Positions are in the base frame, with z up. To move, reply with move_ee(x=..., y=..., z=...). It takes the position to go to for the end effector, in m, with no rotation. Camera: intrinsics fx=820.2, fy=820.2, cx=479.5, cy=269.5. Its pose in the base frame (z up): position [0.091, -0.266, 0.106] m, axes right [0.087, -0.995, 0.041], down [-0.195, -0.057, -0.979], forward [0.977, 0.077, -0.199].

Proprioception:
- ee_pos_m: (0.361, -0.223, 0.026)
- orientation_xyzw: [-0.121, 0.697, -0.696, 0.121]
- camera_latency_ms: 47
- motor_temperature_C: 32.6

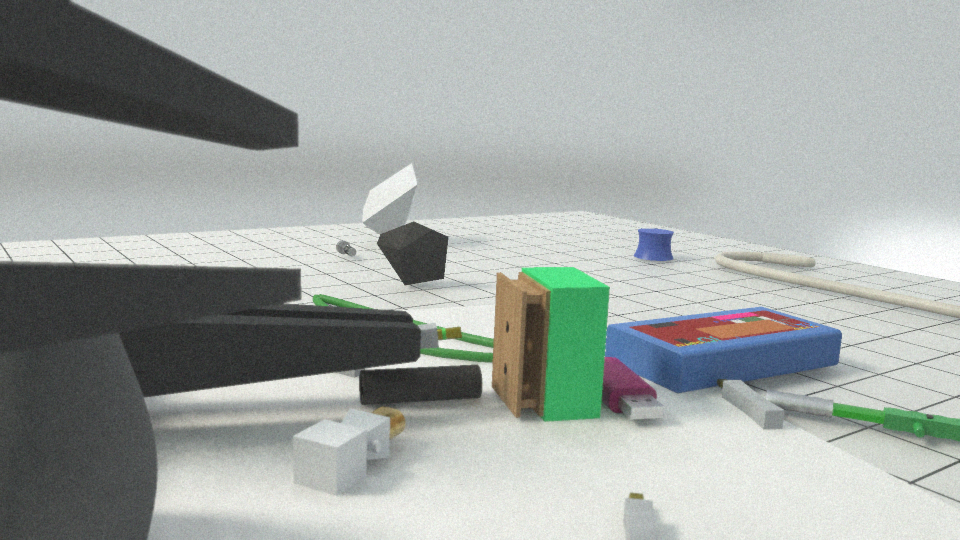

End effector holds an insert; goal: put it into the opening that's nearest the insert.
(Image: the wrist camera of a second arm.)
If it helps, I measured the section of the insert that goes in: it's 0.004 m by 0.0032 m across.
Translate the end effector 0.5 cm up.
move_ee(x=0.361, y=-0.223, z=0.031)
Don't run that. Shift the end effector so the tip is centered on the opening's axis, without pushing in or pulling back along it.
move_ee(x=0.361, y=-0.223, z=0.027)
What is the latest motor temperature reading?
32.6 C
